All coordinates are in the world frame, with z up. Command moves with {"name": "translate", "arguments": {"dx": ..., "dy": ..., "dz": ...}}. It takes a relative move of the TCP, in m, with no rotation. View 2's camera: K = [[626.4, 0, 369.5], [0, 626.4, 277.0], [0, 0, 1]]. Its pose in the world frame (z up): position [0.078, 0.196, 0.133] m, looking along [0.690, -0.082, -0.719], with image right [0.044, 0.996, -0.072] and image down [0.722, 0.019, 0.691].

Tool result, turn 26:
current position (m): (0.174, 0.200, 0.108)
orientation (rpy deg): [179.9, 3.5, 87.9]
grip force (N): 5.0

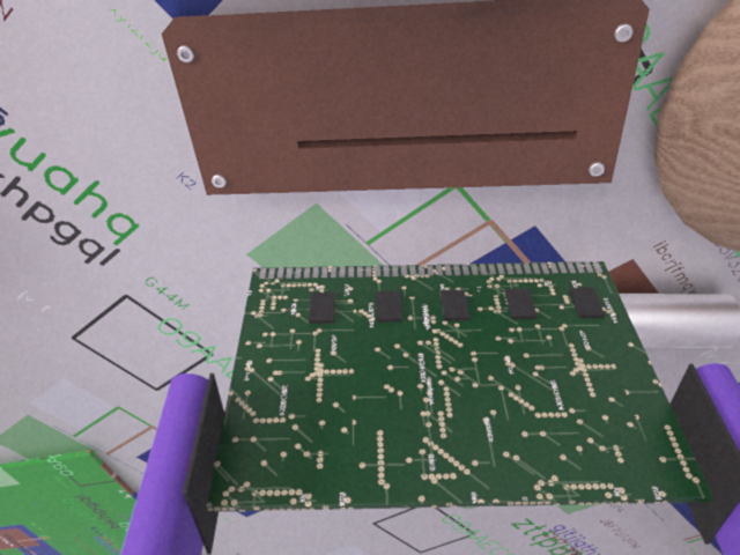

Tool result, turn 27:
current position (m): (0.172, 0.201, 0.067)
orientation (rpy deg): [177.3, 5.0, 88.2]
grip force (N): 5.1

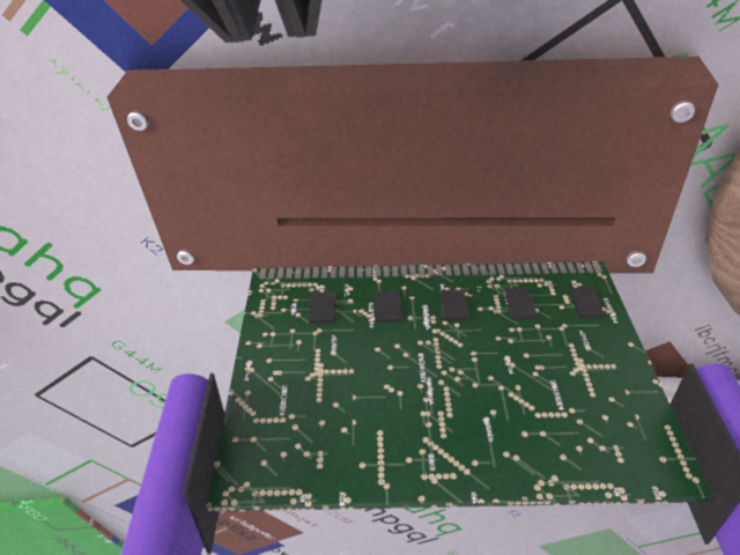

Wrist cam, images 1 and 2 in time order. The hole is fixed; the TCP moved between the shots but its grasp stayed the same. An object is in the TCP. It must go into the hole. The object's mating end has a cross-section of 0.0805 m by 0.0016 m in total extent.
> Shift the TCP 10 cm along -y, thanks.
{"name": "translate", "arguments": {"dx": 0.000, "dy": -0.100, "dz": 0.000}}
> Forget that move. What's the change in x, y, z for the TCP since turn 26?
(-0.002, 0.001, -0.041)
